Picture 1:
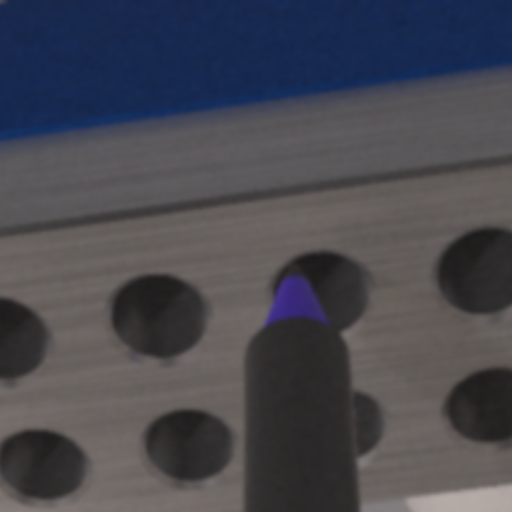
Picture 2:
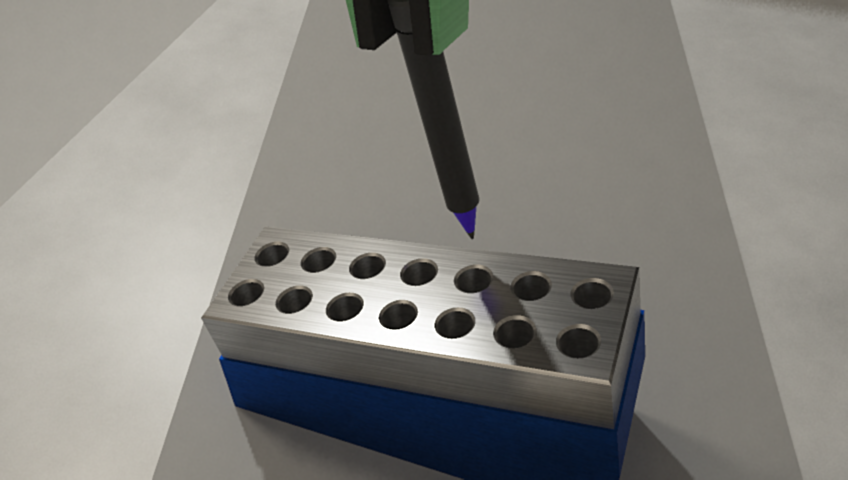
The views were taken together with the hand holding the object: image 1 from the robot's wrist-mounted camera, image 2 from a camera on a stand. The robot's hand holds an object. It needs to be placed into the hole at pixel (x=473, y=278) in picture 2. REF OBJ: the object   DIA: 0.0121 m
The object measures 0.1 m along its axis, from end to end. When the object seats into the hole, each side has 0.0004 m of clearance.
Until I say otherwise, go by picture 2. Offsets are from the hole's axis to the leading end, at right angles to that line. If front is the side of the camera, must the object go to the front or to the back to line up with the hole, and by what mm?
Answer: To the front, 11.1 mm.

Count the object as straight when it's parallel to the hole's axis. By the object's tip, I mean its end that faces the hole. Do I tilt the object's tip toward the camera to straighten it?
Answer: Yes.

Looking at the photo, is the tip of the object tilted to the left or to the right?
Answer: To the right.

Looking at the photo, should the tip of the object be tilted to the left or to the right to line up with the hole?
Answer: To the left.

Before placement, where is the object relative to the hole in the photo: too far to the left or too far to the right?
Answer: It's too far to the right.
